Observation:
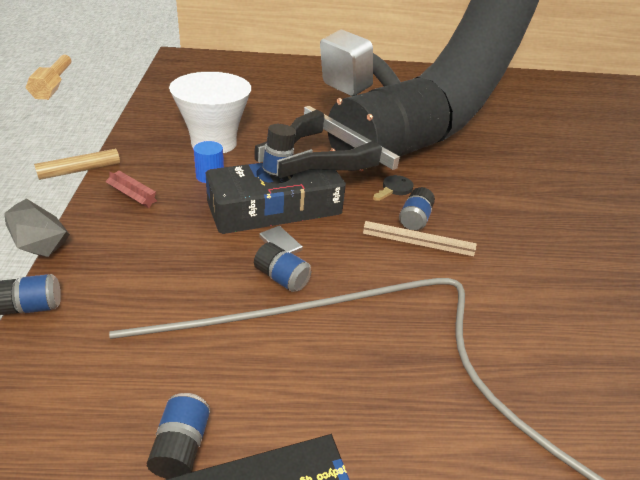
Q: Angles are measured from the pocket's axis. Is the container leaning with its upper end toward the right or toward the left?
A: Its upper end is leaning toward the right.
